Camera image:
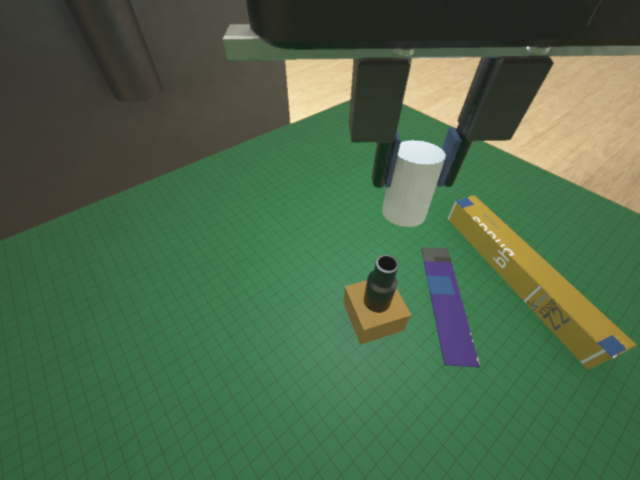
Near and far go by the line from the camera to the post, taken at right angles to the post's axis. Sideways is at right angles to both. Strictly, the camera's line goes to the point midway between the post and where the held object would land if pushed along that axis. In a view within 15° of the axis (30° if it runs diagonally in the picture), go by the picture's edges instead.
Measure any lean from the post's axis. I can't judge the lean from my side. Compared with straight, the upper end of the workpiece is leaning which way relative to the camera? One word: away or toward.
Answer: away
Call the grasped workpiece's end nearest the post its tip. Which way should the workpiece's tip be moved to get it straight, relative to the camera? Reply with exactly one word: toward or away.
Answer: away
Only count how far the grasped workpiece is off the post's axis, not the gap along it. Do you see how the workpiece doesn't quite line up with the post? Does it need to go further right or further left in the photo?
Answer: It needs to go further left.
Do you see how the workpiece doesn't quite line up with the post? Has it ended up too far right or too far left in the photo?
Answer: It's ended up too far right.
